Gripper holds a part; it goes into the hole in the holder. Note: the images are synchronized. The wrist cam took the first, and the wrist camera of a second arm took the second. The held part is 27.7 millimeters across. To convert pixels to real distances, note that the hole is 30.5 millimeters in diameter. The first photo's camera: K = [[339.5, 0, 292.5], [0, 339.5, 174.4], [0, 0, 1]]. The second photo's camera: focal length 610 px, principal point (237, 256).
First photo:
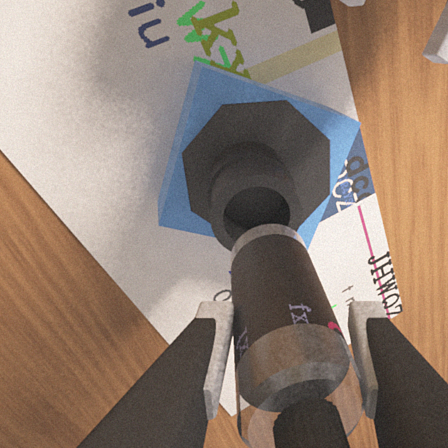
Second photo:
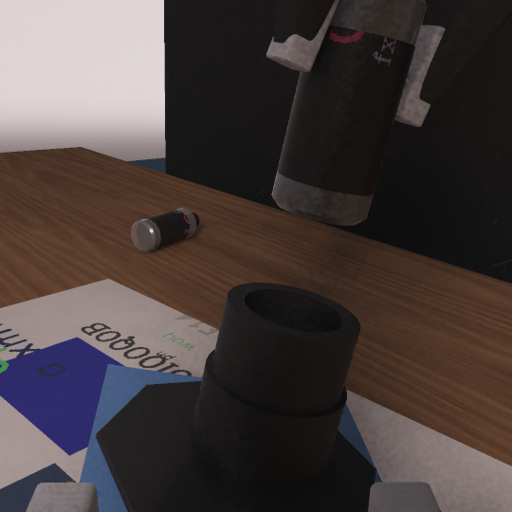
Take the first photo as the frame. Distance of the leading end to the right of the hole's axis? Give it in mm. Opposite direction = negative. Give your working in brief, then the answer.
Leading end at (268, 254), hole at (257, 217)
Gap along the axis ≈ 31.1 mm
Pushed straight in, it lands at (259, 216)
Its miss has a component of 2.5 px to the right
Scale that way ≈ 2.23 px/mm
Offset = 2.5 / 2.23 = 1.1 mm
Answer: 1.1
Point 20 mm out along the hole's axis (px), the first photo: (262, 240)
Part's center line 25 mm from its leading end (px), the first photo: (278, 301)
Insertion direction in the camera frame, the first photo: [-0.19, -0.35, 0.92]
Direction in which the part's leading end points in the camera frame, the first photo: [-0.19, -0.34, 0.92]
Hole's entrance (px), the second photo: (293, 309)
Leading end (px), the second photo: (317, 212)
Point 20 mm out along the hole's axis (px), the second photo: (309, 247)
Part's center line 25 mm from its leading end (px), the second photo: (339, 125)
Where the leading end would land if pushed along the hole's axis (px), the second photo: (291, 310)
